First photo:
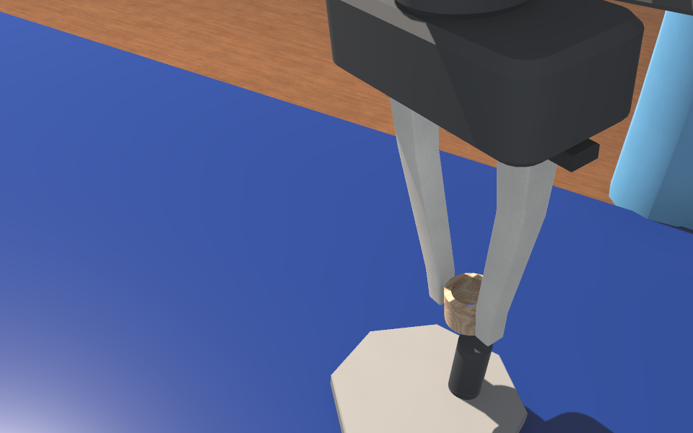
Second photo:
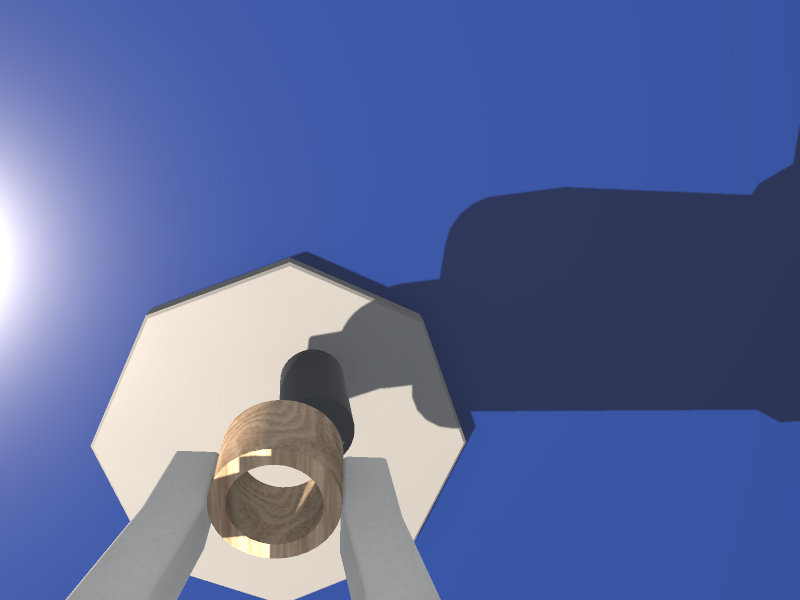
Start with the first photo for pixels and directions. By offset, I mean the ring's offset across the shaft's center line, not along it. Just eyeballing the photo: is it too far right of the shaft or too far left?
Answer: It's too far left.

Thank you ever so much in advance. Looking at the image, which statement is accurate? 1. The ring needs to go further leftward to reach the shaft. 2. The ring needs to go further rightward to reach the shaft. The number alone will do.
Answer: 2

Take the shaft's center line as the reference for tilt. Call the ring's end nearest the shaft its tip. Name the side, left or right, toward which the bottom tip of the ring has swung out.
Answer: right

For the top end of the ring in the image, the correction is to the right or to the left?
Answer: right

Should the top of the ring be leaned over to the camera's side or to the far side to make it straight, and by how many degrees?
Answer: To the far side, 3.8 degrees.

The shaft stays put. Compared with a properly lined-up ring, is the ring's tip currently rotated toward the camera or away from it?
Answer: The tip is rotated 3.8° away from the camera.

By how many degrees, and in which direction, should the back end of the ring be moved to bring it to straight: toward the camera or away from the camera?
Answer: 3.8°, away from the camera

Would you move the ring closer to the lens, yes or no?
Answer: Yes
